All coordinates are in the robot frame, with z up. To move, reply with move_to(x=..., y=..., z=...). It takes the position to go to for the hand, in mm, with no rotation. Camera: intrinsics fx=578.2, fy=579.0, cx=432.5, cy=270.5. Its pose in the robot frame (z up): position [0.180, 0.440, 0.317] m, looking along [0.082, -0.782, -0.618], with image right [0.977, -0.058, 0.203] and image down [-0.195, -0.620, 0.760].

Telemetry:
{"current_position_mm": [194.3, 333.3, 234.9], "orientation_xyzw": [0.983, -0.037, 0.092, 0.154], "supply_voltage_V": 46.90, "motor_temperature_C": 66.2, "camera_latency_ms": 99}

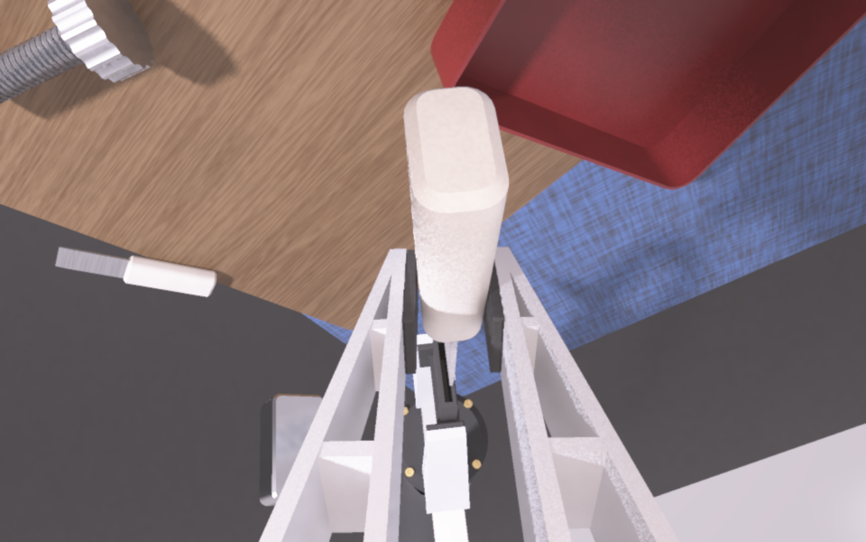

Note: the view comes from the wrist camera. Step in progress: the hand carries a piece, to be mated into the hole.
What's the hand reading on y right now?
333.3 mm

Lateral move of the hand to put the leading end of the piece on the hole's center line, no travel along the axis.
move_to(x=194.0, y=333.4, z=234.5)
